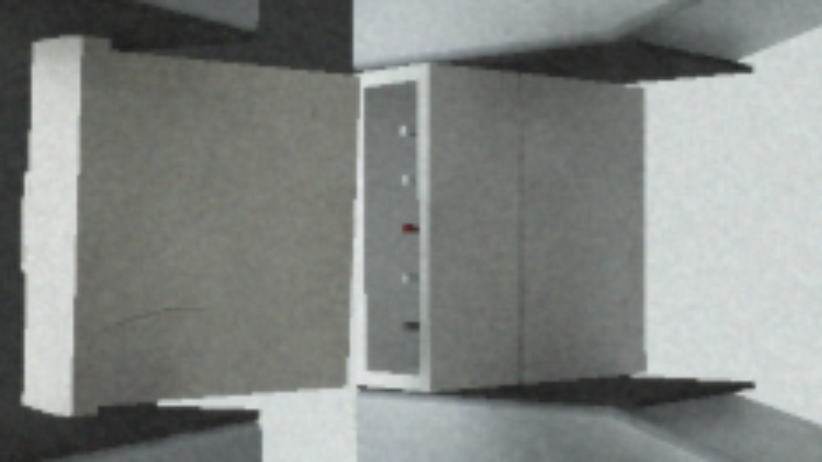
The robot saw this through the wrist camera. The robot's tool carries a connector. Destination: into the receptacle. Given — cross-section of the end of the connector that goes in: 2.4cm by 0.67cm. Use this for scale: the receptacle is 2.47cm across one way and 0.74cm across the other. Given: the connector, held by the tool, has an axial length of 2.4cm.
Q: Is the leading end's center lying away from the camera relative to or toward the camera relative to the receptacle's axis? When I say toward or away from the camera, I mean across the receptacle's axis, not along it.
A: toward
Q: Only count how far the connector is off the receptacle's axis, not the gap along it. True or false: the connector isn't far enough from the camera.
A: True
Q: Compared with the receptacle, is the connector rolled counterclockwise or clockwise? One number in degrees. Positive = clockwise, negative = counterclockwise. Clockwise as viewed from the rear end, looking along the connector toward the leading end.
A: 5
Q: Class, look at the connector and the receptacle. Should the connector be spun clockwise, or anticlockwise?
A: anticlockwise
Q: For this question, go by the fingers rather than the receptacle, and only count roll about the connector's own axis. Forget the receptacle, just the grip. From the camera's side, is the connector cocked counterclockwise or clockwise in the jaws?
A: clockwise
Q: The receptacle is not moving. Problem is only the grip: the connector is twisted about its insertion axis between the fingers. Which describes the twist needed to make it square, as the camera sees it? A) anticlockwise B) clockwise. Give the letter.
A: A
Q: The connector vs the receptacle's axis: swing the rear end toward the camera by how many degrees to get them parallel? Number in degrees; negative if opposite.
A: 0
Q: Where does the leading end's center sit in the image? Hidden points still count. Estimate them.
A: (330, 230)
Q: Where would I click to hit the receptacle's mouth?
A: (391, 228)
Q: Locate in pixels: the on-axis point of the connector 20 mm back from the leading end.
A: (98, 227)
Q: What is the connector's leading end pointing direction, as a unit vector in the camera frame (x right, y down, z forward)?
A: [0.74, -0.02, 0.67]
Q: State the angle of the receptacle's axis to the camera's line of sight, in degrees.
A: 51°
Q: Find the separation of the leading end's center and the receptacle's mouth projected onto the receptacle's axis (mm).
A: 9.2 mm
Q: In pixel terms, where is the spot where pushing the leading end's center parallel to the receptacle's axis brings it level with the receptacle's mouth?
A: (420, 231)
